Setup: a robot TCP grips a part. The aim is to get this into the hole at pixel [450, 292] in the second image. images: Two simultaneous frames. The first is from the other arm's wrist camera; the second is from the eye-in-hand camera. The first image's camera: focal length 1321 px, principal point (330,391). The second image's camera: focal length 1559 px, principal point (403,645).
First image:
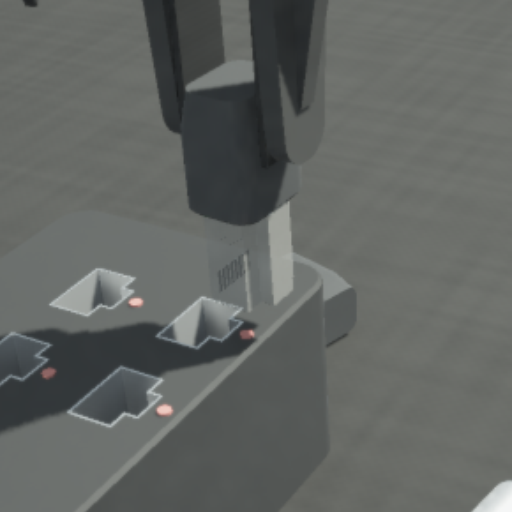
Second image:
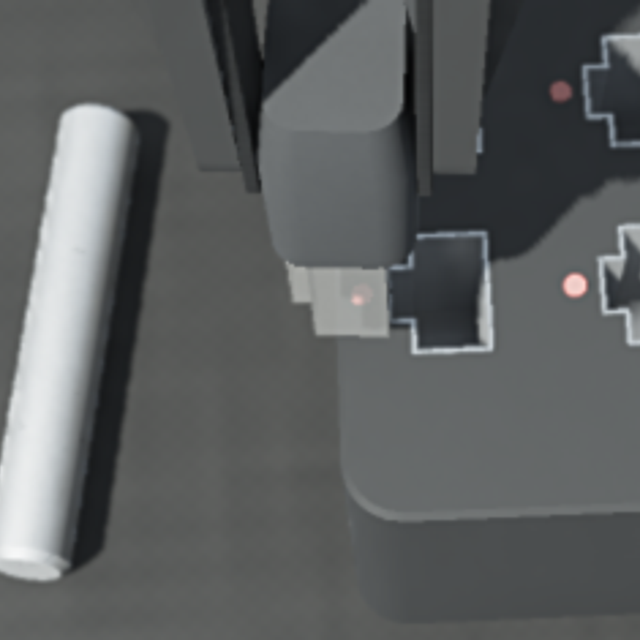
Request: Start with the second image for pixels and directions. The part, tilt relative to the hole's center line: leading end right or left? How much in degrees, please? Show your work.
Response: Leading end at (354,279)
30 mm back along its center line: (336,77)
If it were straight, that would be at (336,77)
The difference has a component of 0.0 px right
At about 13.66 px/mm, that's 0.0 / 13.66 = 0.0 mm
Its upper end leans asin(0.0 / 30) = 0° that way
Answer: 0 degrees
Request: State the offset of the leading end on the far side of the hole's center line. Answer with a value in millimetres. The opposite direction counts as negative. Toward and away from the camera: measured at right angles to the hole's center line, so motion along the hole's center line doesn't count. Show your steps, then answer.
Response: The second image: leading end at (354,279), hole at (450,292)
The first image: leading end at (253,289), hole at (199,322)
Let g be the gap along the axis, d the offset away from the second image's camera, and s the offset to the right in the second image
s ≈ -8.9 mm
In the second image it looks 0.9 mm out along the axis: 0.47 g + 0.88 d + 0.05 s = 0.9
In the first image it looks 4.0 mm out along the axis: 0.84 g - 0.42 d + 0.33 s = 4.0
Solving: g = 7.1 mm, d = -2.3 mm
Answer: -2.3
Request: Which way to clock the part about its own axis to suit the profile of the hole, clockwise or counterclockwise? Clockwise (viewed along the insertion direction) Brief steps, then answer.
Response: Across its leading end, its midline runs from (306,278) to (402,279)
Matched to the hole, that would run from (306,281) to (402,277)
So it's rolled about 4° clockwise
Answer: Counterclockwise
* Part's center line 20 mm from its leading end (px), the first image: (243,167)
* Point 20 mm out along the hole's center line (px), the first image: (187,206)
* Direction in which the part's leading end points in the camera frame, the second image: [0.01, 0.27, 0.96]
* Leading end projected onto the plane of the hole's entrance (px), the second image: (357,315)
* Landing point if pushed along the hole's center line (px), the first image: (256,329)
